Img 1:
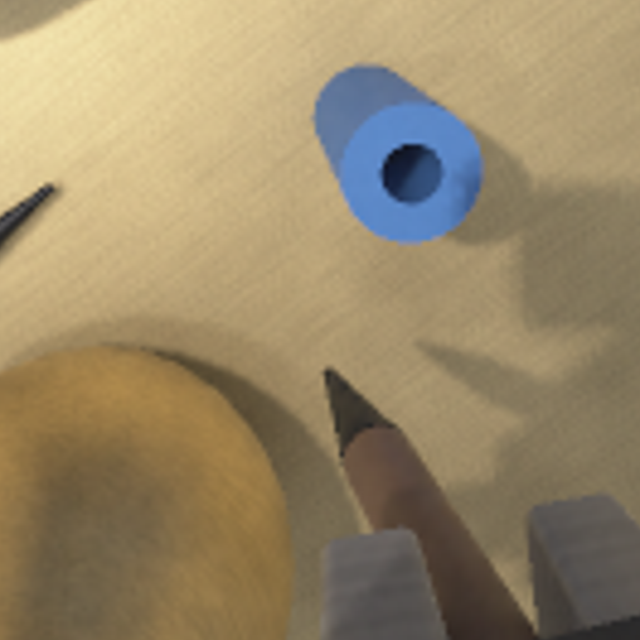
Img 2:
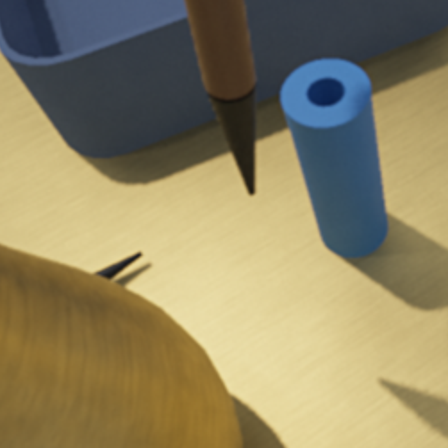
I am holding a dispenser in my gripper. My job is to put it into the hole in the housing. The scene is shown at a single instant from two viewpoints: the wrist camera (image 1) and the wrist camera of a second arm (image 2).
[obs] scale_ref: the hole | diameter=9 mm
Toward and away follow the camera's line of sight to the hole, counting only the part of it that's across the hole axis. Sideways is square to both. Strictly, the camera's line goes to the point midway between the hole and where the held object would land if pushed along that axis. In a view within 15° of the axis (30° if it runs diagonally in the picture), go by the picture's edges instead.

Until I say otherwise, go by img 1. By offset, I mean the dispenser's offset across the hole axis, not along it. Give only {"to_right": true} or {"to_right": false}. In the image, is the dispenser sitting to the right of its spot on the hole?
{"to_right": false}
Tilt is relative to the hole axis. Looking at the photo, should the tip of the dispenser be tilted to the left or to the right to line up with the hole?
To the right.
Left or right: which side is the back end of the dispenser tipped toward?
Right
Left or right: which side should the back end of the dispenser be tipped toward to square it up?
Left
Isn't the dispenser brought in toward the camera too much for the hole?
No
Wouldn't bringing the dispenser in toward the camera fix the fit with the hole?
Yes
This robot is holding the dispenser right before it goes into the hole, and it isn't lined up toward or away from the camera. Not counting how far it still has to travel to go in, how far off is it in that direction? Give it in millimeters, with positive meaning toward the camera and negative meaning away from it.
-22.7 mm
